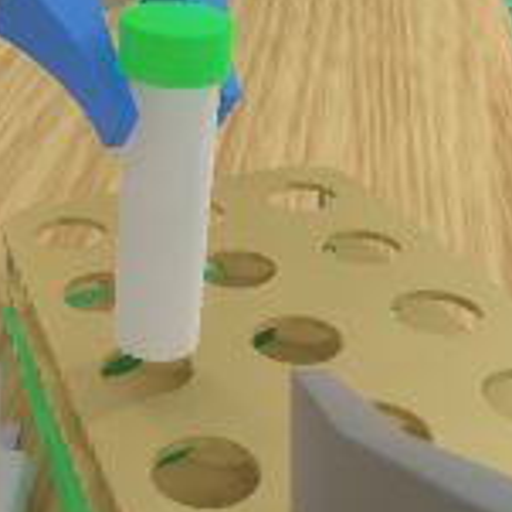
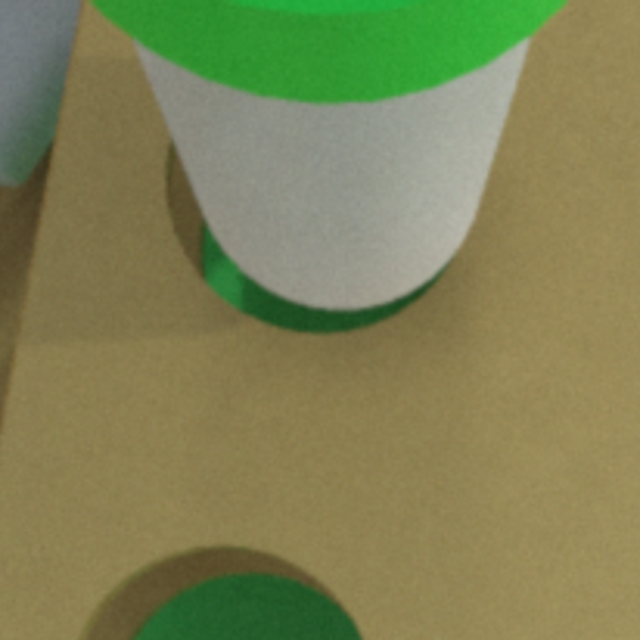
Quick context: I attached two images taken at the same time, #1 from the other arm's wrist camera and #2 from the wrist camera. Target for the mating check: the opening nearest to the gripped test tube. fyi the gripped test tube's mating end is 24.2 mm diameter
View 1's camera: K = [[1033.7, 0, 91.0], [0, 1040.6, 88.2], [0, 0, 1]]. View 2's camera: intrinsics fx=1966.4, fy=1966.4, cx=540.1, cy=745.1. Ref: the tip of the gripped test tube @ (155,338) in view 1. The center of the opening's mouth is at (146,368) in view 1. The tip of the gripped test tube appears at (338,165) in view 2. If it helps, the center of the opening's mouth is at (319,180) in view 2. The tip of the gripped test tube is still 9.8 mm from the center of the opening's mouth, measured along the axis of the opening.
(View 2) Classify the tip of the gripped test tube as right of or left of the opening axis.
Right
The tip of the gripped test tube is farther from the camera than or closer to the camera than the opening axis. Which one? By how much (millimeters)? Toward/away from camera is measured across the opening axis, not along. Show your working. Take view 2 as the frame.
View 2: tip at (338,165), opening at (319,180)
View 1: tip at (155,338), opening at (146,368)
Let g be the gap along the axis, d the offset away from view 2's camera, and s the offset to the right in view 2
s ≈ 1.9 mm
In view 2 it looks 0.9 mm out along the axis: 0.29 g + 0.96 d - 0.02 s = 0.9
In view 1 it looks 8.0 mm out along the axis: 0.84 g + 0.42 d + 0.35 s = 8.0
Solving: g = 9.7 mm, d = -2.0 mm
Final answer: 2.0 mm closer
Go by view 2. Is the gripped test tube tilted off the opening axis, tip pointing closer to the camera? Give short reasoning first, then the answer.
If it were straight, the gripped test tube would be seen about 17° from end-on
It's seen about 12° from end-on
Its back end leans 17 - 12 = 5° closer to the camera, so its tip points farther from the camera
Final answer: No
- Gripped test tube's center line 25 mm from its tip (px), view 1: (160,261)
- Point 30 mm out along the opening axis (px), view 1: (143,274)
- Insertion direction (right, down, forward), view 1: [0.05, 0.95, 0.31]
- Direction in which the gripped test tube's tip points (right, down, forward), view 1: [-0.04, 0.93, 0.36]
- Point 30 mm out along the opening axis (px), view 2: (291,61)
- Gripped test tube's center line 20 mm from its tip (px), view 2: (336,107)
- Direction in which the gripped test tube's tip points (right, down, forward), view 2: [-0.09, -0.08, 0.99]
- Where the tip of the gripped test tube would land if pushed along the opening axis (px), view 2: (345,198)
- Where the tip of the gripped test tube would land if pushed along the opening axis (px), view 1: (156,368)
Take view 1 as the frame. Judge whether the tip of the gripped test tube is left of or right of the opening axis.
Right
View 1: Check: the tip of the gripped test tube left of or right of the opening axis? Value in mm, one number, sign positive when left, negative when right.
-2.7
